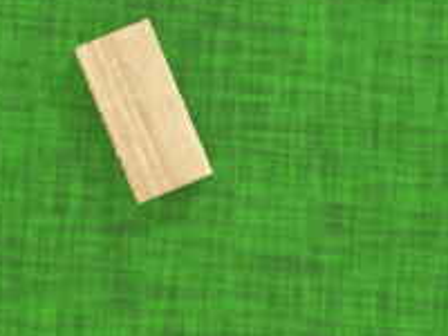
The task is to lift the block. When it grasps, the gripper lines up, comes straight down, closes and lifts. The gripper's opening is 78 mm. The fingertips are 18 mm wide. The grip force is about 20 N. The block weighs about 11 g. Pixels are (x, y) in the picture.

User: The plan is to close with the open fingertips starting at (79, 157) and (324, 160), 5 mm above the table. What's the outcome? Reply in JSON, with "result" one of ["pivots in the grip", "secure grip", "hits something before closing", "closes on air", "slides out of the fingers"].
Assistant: {"result": "secure grip"}
